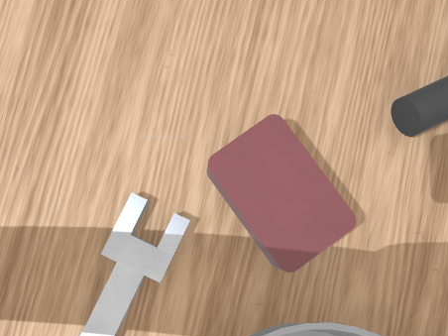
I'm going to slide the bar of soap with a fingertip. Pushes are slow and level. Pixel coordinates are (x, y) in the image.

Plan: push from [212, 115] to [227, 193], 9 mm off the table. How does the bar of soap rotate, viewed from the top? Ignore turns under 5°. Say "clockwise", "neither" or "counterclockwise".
counterclockwise
